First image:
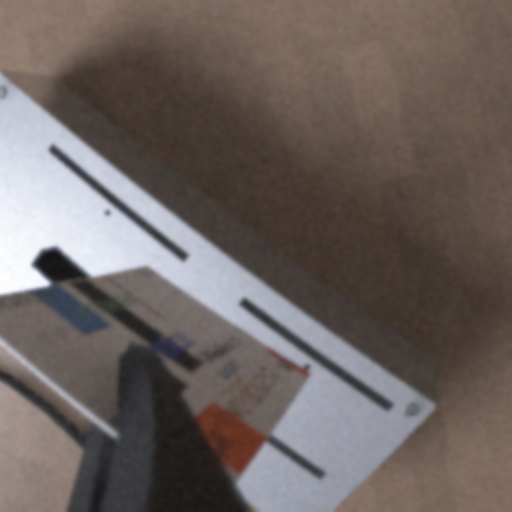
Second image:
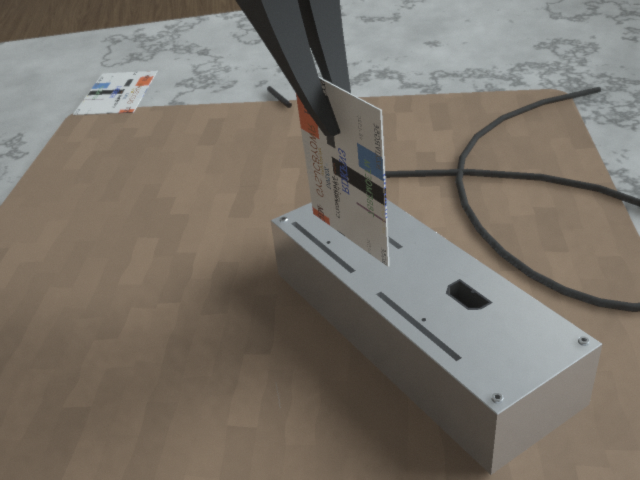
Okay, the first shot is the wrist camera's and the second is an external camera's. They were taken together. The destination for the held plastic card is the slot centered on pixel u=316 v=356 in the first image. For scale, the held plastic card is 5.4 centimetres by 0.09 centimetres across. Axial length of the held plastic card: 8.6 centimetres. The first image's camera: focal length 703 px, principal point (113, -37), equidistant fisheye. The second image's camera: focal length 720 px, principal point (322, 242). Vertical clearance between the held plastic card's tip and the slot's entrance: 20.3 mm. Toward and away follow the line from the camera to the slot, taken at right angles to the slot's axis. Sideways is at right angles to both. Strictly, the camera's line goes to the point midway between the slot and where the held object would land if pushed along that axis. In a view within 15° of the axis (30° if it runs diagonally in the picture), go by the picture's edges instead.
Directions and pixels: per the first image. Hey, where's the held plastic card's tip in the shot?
(226, 320)

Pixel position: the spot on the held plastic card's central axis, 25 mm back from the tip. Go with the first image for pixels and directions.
(197, 337)

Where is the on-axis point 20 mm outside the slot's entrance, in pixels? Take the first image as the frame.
(306, 381)

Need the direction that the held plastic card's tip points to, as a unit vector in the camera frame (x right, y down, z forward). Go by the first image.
[0.41, 0.31, 0.86]

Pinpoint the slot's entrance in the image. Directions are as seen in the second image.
(321, 245)

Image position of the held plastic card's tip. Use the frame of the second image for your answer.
(349, 239)

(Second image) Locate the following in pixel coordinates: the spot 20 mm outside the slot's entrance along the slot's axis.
(318, 214)

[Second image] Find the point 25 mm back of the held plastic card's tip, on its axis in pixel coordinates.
(345, 200)

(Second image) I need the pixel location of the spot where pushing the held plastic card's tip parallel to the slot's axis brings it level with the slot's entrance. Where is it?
(351, 271)

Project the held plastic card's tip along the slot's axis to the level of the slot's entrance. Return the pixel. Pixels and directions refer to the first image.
(243, 300)

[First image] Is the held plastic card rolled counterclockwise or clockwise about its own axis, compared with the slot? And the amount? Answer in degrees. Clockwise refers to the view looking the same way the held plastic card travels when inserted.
6 degrees counterclockwise

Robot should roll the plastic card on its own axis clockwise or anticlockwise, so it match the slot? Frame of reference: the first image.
clockwise

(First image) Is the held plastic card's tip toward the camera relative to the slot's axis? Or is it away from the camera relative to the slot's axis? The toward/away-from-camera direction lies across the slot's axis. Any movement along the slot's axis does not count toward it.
Toward

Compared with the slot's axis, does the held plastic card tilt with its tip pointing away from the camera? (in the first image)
Yes

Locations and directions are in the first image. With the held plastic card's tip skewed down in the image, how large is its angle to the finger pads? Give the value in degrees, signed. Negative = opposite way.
6
